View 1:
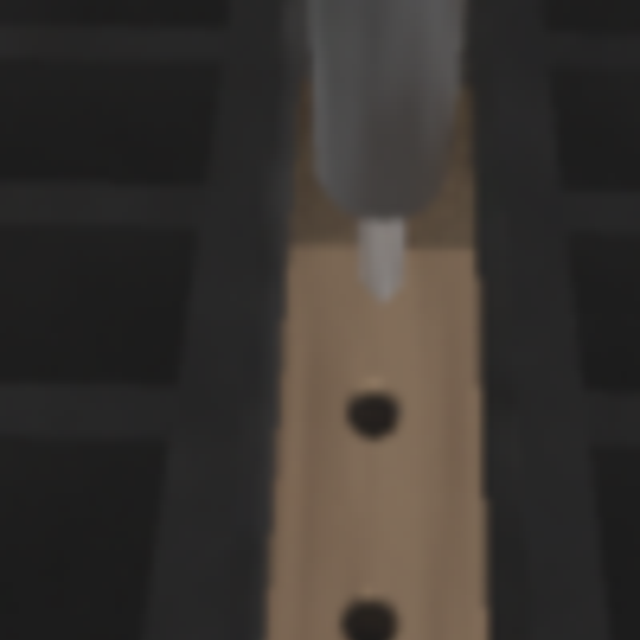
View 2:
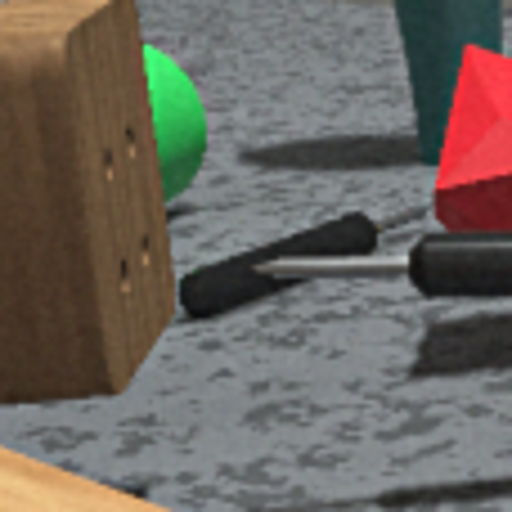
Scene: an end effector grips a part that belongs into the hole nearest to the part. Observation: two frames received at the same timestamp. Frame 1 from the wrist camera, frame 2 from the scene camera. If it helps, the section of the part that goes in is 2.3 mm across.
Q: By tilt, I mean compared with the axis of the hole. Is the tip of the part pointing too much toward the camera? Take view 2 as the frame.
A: Yes
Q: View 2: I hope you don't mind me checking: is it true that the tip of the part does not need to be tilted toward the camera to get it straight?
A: Yes
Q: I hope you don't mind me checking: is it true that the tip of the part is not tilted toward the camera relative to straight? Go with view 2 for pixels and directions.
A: No
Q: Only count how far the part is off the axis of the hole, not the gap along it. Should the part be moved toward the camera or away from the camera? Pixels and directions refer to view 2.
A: toward the camera
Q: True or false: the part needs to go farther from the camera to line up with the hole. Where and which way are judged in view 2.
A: False
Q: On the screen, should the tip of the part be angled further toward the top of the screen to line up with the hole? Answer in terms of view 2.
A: No
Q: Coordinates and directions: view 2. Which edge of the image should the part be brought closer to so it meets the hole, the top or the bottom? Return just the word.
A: top
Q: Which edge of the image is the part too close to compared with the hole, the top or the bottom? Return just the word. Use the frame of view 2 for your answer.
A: bottom
